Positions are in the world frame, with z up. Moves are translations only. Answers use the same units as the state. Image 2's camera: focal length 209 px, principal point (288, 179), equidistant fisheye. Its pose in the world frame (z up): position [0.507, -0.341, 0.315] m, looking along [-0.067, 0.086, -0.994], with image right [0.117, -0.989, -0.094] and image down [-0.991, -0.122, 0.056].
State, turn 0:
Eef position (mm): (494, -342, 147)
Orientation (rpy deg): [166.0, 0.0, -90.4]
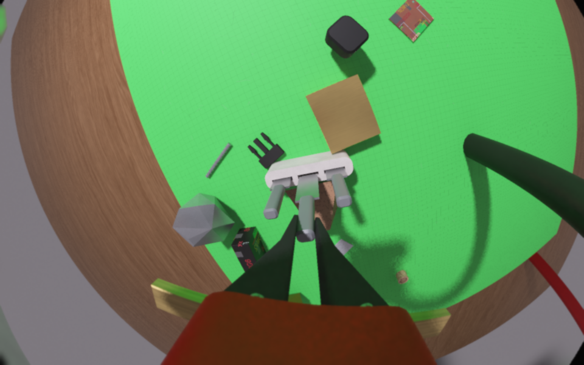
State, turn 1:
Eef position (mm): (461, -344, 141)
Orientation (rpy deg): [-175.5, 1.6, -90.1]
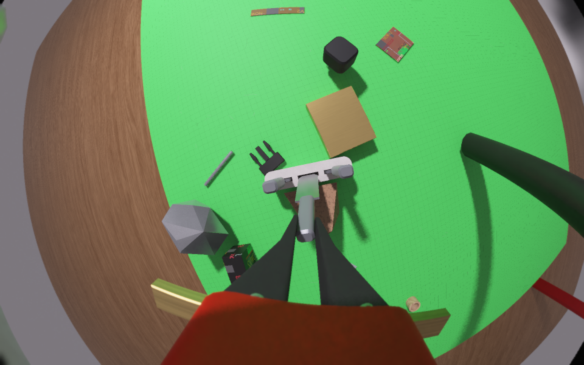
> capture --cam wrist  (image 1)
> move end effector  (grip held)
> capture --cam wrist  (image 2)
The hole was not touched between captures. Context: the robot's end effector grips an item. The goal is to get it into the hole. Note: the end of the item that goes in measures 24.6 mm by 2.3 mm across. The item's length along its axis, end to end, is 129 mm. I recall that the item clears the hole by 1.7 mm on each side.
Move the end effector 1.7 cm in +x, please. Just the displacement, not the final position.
(17, 0, 0)
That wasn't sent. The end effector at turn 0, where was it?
(494, -342, 147)
